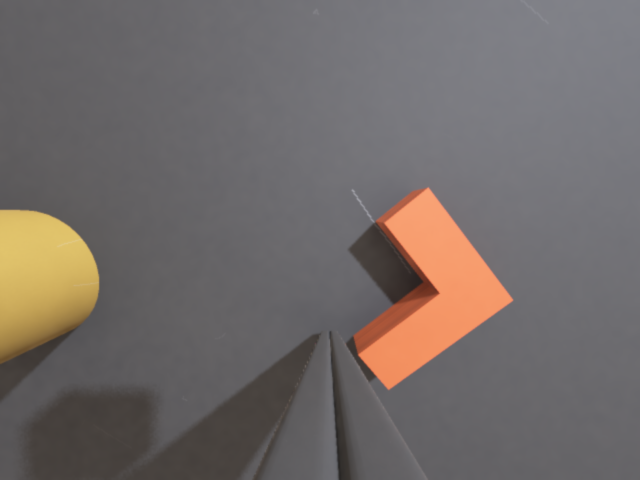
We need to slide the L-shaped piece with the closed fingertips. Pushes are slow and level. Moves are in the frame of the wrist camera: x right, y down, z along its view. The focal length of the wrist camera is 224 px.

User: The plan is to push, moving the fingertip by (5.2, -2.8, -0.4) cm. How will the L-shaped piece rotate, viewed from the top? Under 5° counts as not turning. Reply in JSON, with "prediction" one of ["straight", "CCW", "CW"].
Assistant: {"prediction": "CCW"}

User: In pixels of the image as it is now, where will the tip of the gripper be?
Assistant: (427, 288)
